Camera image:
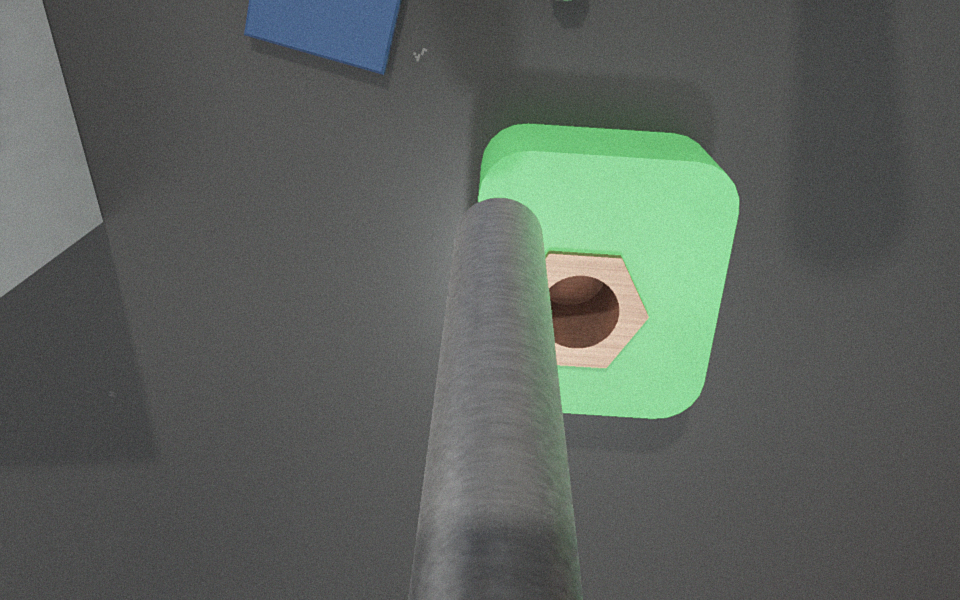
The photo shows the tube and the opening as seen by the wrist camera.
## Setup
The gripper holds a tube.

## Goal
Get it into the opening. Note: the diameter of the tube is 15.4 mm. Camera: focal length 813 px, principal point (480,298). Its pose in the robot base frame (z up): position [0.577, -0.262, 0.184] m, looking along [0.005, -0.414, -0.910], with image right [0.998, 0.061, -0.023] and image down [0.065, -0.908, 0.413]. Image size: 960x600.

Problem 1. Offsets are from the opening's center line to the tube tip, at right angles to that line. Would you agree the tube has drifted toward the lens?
Yes
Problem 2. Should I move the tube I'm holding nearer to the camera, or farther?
I should move it farther.
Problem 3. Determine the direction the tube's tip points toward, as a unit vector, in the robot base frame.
[0.00, 0.06, -1.00]
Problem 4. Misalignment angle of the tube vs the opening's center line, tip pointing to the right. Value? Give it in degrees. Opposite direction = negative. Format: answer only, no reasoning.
1
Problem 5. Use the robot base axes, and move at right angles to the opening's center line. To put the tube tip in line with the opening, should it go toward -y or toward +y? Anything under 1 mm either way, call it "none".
-y
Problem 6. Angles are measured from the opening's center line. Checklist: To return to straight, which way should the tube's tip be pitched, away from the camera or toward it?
The tip should be pitched 3° away from the camera.
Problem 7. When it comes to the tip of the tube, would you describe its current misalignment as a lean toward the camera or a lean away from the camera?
Toward
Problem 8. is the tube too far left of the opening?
yes
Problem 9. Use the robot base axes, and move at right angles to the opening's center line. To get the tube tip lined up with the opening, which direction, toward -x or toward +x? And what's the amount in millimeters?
19 mm +x
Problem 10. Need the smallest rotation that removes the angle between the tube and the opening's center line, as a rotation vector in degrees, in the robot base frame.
[-3, 0, 0]
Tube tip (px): (499,238)
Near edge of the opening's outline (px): (574,275)
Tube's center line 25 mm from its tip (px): (498,306)
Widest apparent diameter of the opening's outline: 81 px
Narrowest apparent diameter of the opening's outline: 72 px
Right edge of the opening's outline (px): (619,308)
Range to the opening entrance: 17.5 cm
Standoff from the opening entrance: 23 mm
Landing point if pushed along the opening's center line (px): (499,198)
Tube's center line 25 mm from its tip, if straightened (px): (498,297)
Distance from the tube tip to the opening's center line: 31 mm
